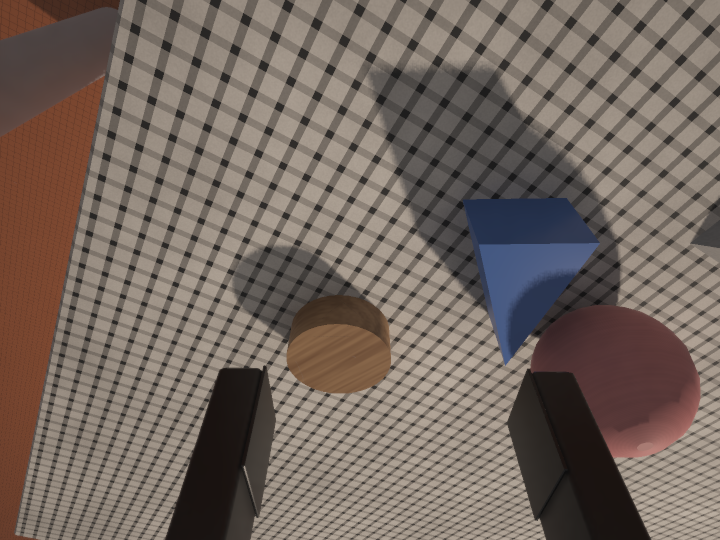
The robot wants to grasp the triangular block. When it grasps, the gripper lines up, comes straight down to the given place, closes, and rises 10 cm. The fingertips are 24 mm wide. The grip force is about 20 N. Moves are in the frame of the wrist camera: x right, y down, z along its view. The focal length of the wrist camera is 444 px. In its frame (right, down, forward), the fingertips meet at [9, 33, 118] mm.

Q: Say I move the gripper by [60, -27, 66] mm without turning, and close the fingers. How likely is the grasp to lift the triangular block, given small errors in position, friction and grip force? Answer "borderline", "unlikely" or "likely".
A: likely

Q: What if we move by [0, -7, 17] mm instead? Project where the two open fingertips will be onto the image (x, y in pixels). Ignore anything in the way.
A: [282, 355] and [496, 358]
